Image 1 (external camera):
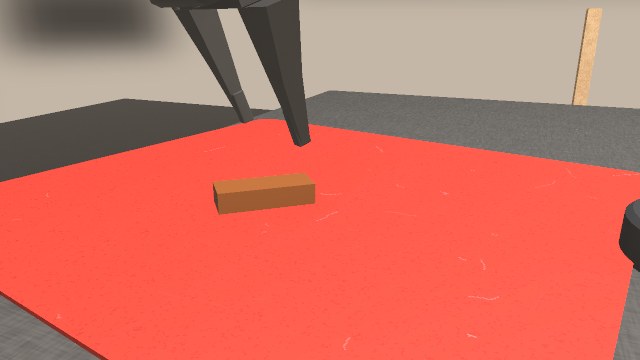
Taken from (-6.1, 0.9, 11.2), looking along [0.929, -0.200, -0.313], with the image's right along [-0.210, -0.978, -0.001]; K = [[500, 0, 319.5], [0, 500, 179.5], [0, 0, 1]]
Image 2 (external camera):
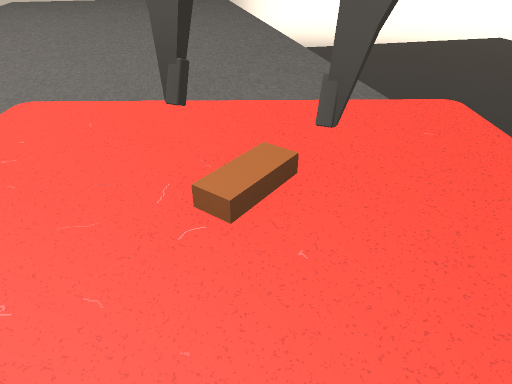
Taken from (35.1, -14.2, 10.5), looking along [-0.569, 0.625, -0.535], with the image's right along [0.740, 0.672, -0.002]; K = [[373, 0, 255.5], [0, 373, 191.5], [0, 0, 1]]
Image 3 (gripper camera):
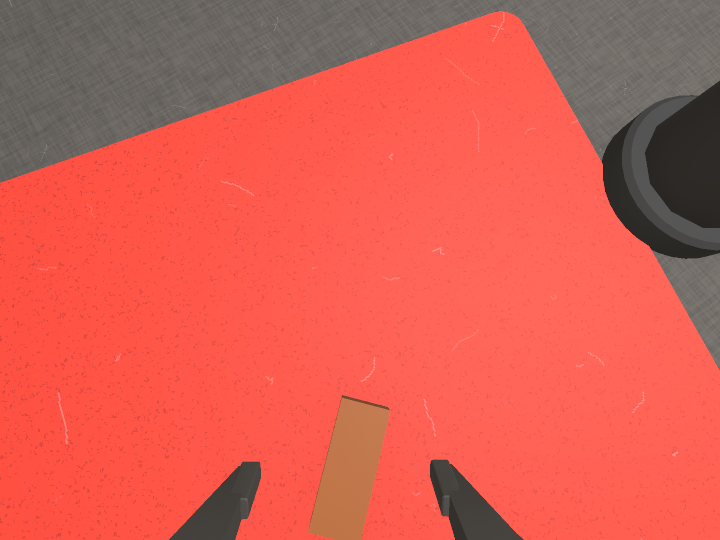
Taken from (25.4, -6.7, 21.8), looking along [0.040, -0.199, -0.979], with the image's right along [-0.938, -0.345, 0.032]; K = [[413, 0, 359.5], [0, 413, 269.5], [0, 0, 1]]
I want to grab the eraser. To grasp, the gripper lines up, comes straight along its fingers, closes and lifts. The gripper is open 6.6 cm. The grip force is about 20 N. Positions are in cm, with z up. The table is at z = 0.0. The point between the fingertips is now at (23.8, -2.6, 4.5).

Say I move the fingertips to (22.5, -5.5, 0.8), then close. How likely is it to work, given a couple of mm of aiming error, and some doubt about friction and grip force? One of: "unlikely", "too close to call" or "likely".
unlikely

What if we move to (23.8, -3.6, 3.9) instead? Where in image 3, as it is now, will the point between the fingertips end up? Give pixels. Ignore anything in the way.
(355, 439)

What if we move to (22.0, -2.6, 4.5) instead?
(390, 486)
